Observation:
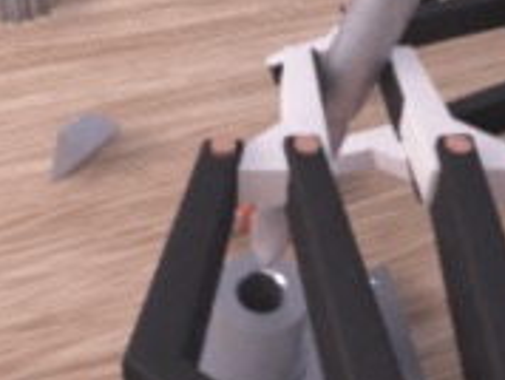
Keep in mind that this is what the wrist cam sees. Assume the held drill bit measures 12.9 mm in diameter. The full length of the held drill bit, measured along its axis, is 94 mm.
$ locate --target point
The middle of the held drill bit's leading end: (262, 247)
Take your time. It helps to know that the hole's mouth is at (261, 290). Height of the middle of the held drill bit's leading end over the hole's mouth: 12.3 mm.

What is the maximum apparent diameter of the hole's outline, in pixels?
48 px
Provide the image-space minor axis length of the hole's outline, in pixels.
41 px
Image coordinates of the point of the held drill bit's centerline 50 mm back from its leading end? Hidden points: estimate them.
(329, 111)
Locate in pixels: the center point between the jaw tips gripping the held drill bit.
(346, 63)
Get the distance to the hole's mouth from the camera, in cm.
20.3 cm
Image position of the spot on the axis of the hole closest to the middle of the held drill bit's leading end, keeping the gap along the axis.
(262, 261)
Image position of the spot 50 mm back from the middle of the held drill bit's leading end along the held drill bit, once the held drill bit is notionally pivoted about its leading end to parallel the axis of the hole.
(269, 105)
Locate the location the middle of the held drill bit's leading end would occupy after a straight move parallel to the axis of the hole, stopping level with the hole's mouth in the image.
(260, 276)
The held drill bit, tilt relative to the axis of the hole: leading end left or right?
Left
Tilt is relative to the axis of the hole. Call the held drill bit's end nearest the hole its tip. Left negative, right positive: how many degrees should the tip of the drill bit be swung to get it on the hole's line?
16°
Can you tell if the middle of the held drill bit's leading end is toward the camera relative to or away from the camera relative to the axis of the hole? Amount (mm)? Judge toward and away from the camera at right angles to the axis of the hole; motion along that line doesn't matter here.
Away, 4.6 mm
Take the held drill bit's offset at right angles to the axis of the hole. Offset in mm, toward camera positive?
-4.6 mm
